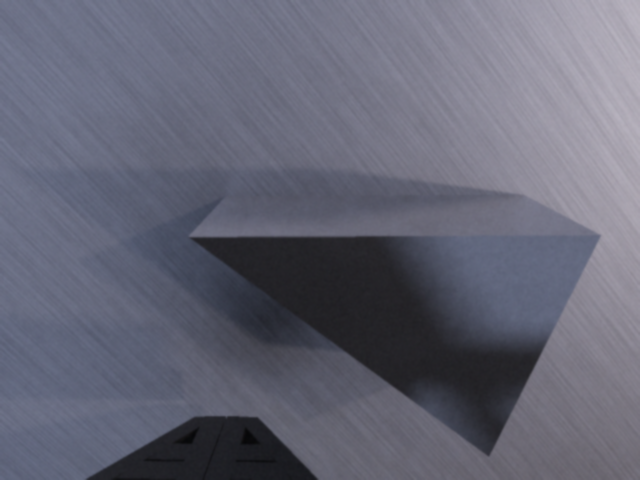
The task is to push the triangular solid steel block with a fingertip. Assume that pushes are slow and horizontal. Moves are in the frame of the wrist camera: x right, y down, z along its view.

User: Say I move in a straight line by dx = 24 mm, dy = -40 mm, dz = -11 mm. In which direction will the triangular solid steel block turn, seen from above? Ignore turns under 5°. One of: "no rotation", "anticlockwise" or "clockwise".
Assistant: clockwise
